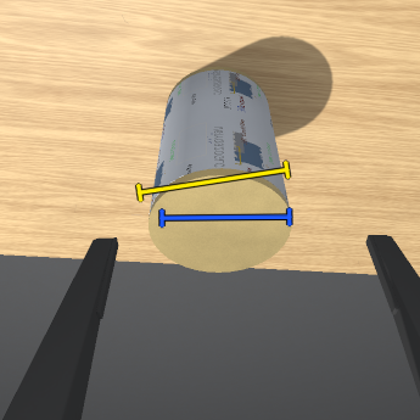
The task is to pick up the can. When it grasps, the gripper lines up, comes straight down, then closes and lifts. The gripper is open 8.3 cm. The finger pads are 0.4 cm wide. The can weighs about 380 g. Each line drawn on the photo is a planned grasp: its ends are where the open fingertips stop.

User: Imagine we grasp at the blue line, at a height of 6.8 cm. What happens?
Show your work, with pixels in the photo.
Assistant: Open fingertips: (162, 218) and (289, 216)
Way in: clear.
The fingers overlap it by 4.2 cm from their tips.
They meet a corner or a slope.
That's too steep for friction to hold.
Answer: It slips out as the fingers close.
